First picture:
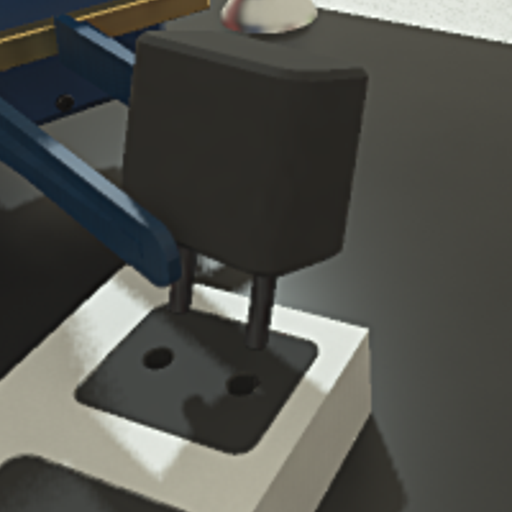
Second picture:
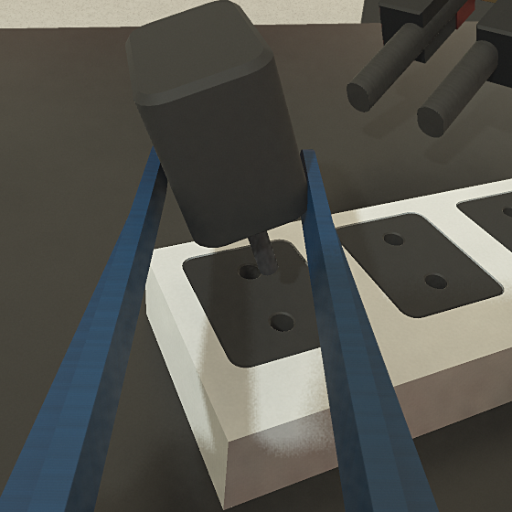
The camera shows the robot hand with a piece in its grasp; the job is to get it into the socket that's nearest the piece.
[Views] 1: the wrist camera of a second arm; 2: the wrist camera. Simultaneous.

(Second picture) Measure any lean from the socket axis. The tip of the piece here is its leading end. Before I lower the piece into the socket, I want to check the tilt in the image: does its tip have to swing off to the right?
No
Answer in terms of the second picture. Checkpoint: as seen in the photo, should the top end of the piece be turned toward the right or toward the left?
right
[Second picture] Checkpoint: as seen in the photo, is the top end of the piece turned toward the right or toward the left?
left
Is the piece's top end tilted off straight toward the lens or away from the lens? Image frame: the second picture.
Toward the lens, 6 degrees.
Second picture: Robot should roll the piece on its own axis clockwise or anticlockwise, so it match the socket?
anticlockwise
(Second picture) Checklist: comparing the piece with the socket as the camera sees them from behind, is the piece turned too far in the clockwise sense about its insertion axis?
Yes
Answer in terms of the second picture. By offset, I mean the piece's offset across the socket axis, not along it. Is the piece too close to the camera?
No.
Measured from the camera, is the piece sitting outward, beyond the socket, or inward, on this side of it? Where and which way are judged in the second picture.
Outward
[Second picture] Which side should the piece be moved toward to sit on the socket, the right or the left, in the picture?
right
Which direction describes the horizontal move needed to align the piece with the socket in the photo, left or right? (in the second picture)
Right
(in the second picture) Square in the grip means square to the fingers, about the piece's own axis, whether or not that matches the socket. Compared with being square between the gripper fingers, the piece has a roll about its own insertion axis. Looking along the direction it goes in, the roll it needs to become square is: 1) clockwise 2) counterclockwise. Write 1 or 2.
1
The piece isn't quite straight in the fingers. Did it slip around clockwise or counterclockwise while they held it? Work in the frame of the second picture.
It slipped around counterclockwise, 13 degrees.
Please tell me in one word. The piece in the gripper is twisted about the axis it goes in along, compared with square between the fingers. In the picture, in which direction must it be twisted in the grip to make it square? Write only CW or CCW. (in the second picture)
CW
